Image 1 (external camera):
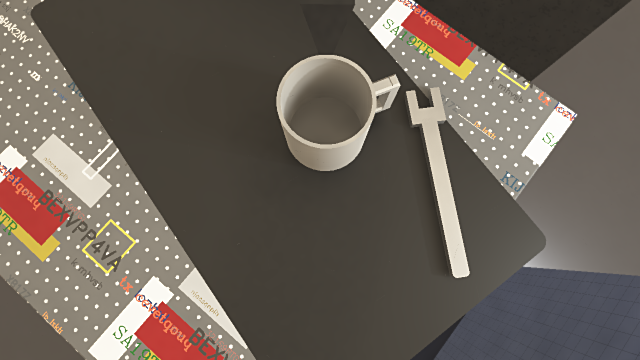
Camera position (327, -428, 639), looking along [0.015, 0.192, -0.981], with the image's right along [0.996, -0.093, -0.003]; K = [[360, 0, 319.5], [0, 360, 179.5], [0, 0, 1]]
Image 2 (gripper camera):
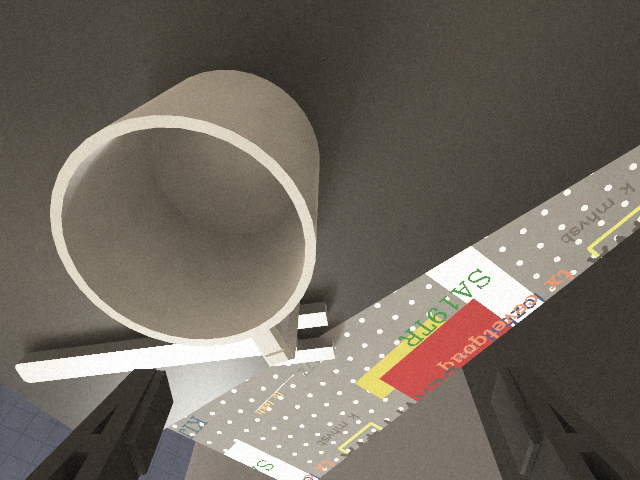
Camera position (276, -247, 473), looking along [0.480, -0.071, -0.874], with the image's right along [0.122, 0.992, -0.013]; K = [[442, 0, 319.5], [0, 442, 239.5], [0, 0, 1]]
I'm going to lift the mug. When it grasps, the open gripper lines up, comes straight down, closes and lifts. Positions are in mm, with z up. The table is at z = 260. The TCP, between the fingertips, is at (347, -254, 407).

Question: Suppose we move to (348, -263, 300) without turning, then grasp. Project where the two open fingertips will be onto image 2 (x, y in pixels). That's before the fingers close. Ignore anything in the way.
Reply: (229, 194) and (387, 192)

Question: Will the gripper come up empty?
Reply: No

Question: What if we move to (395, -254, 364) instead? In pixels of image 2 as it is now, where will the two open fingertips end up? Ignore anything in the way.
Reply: (248, 389) and (442, 388)

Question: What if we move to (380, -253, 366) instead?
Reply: (241, 359) and (448, 358)
